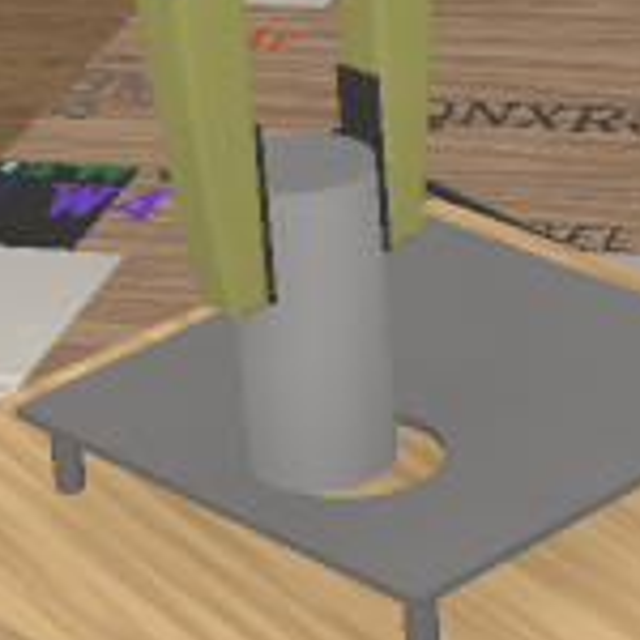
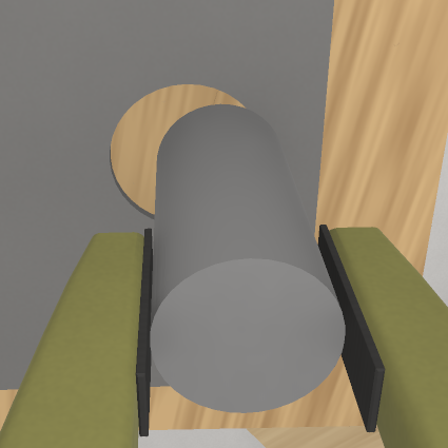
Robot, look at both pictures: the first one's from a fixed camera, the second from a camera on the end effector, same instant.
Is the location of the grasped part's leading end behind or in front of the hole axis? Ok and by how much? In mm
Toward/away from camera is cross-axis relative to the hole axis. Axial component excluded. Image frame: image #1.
3.4 mm in front
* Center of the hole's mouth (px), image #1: [354, 453]
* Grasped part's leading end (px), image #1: [323, 456]
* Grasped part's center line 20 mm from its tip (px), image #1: [314, 337]
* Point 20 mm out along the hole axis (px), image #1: [344, 334]
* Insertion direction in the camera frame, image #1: [0.08, 0.95, 0.29]
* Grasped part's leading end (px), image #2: [219, 164]
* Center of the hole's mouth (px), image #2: [187, 158]
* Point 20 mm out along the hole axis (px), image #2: [190, 212]
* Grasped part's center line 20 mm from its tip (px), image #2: [228, 219]
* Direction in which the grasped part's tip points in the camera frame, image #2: [0.00, -0.46, 0.89]
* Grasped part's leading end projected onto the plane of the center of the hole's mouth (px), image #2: [219, 160]
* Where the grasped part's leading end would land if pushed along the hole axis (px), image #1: [324, 466]
